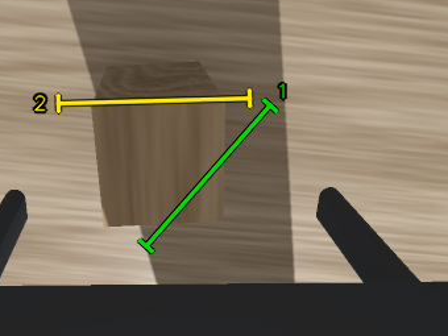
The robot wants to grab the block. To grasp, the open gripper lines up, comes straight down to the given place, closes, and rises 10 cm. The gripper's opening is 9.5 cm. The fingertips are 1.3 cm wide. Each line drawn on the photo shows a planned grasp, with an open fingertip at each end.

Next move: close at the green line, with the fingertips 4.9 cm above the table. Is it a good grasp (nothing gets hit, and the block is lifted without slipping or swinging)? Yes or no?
No
